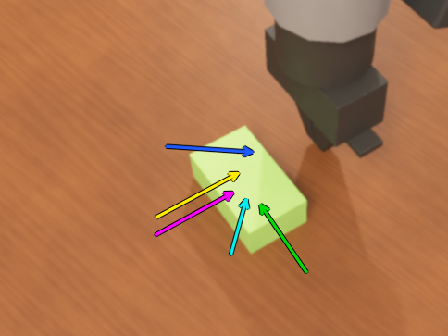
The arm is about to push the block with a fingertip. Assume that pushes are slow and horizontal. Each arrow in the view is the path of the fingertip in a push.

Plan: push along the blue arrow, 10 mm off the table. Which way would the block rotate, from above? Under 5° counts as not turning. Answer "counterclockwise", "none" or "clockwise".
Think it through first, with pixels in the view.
The push goes from (166, 146) to (251, 152).
In the view, it goes mostly right.
The center of mass is at (247, 187).
The push's line passes above the center of mass.
Pushing right, above the center of mass, turns it clockwise.
Answer: clockwise
